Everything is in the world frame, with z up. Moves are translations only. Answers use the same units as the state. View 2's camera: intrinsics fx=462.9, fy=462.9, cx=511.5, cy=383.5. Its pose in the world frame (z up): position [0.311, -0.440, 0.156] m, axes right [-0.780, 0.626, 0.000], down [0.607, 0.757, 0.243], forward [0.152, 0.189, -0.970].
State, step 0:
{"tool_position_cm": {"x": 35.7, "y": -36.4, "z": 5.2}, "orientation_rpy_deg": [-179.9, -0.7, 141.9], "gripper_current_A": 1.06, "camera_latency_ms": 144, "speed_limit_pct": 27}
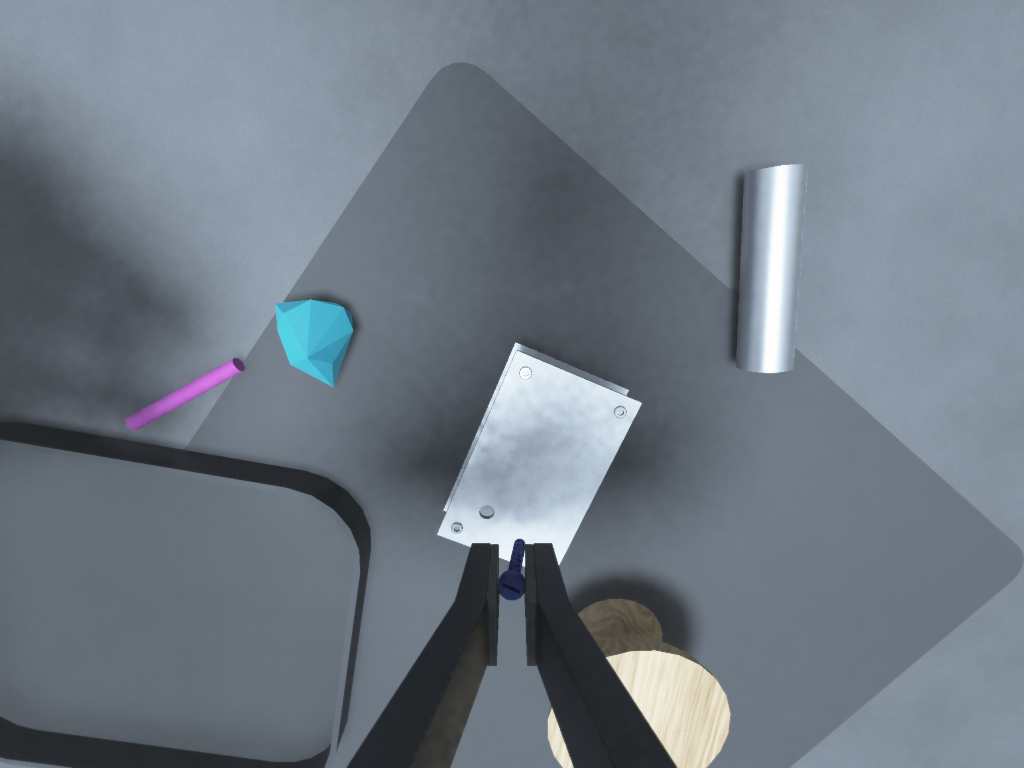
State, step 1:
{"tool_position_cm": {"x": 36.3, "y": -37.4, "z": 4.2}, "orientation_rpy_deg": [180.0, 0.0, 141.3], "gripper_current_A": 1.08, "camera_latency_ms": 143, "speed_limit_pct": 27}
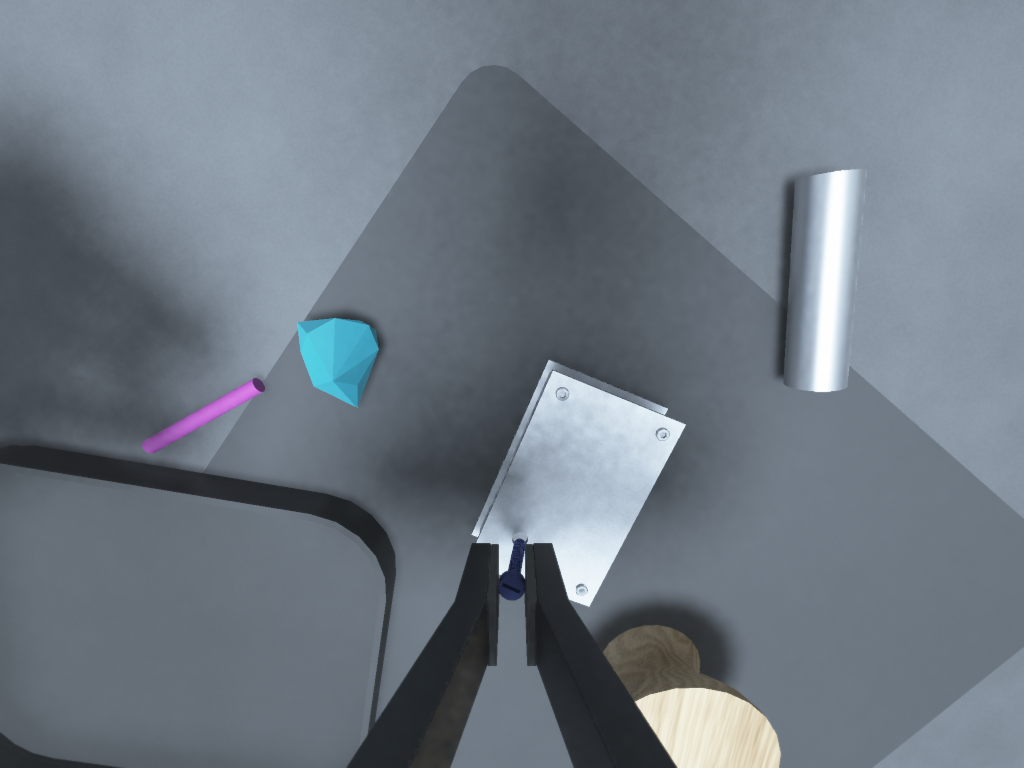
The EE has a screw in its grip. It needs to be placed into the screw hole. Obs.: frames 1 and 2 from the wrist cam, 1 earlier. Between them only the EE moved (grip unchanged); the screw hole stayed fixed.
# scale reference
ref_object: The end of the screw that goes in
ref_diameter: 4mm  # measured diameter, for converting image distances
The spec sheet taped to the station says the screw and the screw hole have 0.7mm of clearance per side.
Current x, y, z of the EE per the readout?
{"x": 36.3, "y": -37.4, "z": 4.2}

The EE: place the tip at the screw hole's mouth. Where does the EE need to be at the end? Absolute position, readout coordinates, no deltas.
{"x": 36.2, "y": -37.5, "z": 4.1}

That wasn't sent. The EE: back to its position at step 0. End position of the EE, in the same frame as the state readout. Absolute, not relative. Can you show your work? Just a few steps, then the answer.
Now at {"x": 36.3, "y": -37.4, "z": 4.2}
Move by {"x": -0.6, "y": 1.0, "z": 1.0}
x: 36.3 - 0.6 = 35.7
y: -37.4 + 1.0 = -36.4
z: 4.2 + 1.0 = 5.2
=> {"x": 35.7, "y": -36.4, "z": 5.2}
